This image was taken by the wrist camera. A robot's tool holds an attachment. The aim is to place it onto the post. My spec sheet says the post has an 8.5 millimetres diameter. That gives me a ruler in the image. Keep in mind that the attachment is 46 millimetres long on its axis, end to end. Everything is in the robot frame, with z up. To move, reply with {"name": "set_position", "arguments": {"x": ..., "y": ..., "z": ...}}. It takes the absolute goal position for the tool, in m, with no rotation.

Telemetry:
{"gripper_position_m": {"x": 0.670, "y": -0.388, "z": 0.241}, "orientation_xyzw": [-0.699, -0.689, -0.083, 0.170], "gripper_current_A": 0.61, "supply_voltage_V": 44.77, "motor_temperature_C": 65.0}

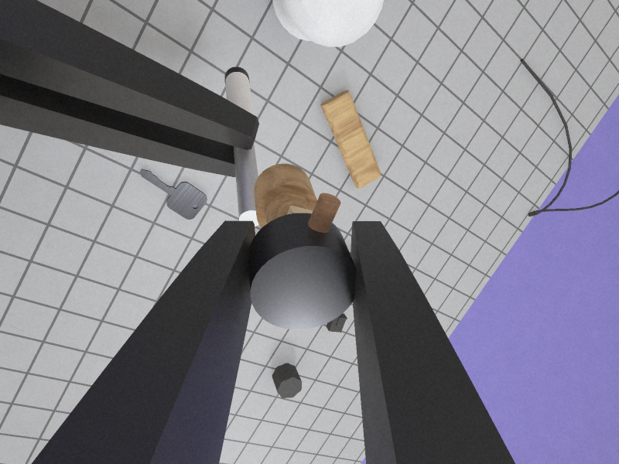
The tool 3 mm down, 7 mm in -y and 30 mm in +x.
{"name": "set_position", "arguments": {"x": 0.700, "y": -0.395, "z": 0.238}}
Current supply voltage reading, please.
44.77 V
